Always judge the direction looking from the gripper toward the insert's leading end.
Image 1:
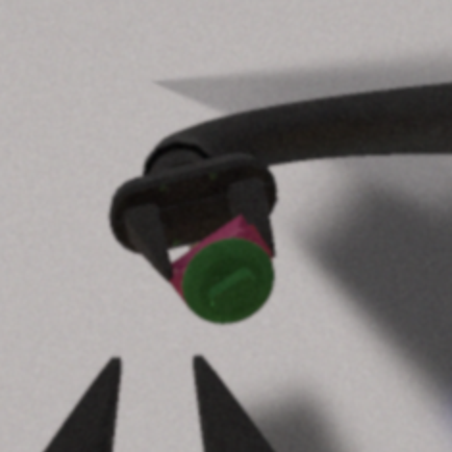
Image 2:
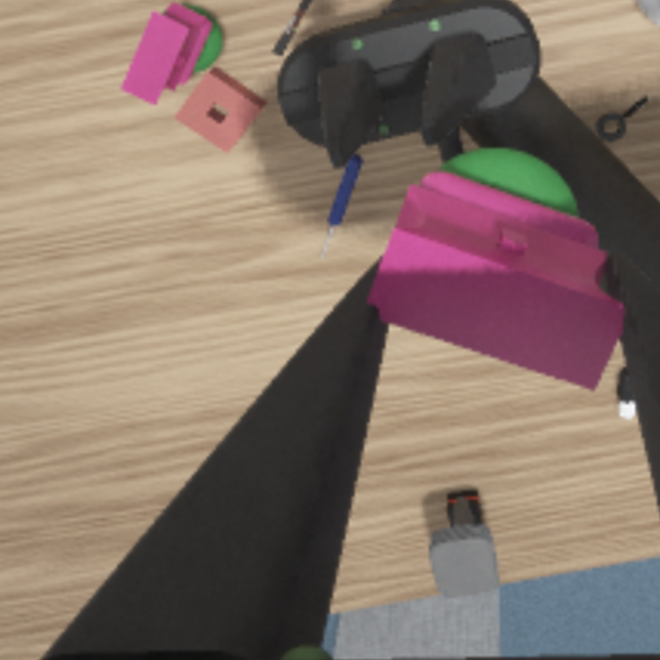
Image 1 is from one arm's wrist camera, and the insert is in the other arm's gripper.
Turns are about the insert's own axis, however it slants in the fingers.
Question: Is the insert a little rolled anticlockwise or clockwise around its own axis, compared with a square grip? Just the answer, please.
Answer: clockwise
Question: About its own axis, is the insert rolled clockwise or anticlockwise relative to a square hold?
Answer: clockwise
